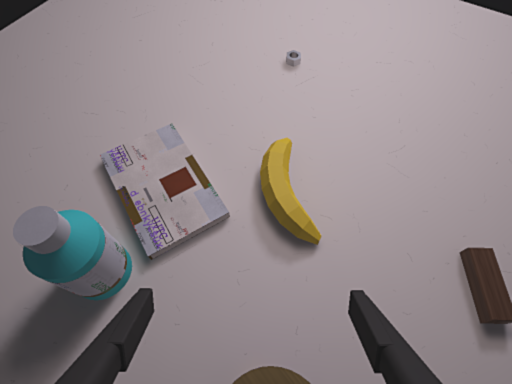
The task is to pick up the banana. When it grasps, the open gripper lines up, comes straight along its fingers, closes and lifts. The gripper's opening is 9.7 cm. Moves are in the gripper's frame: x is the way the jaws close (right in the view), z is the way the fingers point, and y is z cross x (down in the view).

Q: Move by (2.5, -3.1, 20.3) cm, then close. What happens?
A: It's held firmly, and lifts cleanly.

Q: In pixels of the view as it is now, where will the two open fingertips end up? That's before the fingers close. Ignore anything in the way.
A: (231, 162) and (321, 163)

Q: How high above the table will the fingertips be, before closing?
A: 1.6 cm

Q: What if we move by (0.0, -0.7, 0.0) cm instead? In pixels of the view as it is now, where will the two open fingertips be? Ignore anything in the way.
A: (152, 287) and (350, 289)

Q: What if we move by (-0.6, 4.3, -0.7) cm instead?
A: (144, 381) and (334, 382)
